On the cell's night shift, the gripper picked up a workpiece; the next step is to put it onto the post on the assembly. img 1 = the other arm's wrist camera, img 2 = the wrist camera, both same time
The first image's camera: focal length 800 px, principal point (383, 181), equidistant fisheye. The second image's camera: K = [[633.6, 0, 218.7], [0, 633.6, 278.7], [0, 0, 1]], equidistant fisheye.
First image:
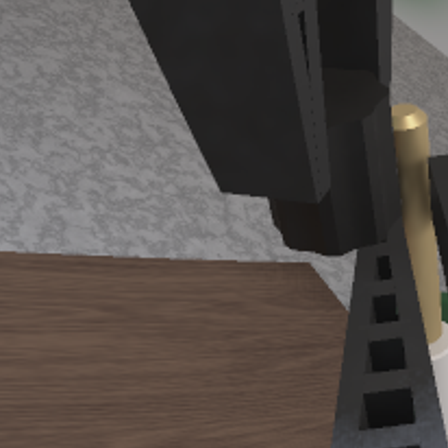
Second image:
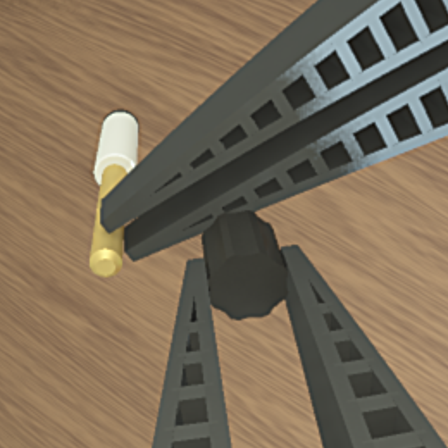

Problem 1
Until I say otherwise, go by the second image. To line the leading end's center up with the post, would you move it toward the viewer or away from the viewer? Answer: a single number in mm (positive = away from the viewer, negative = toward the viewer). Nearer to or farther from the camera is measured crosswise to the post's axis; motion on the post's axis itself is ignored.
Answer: 4.9
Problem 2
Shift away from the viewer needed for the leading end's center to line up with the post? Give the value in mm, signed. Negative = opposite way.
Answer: 4.9
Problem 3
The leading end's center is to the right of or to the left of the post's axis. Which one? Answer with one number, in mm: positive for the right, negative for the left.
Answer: 32.3
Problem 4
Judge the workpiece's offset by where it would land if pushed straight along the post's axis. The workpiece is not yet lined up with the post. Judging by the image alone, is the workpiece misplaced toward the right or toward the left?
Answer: Toward the right
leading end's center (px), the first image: (337, 218)
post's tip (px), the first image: (403, 109)
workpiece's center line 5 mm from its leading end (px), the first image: (332, 188)
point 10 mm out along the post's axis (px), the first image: (397, 57)
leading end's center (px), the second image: (237, 242)
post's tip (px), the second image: (105, 267)
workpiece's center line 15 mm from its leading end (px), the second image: (246, 277)
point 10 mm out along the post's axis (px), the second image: (103, 290)
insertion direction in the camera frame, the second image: [-0.10, -0.56, 0.82]
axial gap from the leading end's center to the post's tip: 0.4 mm
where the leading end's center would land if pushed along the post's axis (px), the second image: (237, 241)
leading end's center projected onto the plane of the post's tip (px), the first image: (338, 220)
